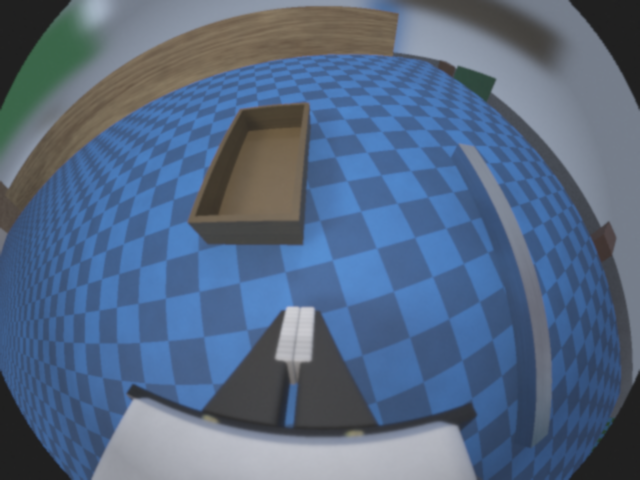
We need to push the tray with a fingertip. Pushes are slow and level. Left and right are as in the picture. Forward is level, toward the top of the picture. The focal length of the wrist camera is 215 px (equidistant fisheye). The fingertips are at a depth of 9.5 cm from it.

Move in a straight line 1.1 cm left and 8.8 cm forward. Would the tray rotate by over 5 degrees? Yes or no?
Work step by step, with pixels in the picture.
The push goes from (301, 320) to (289, 178).
In the picture, it goes mostly up.
The center of mass is at (263, 163).
The push's line passes right of the center of mass.
Pushing up, right of the center of mass, turns it counterclockwise.
Answer: Yes
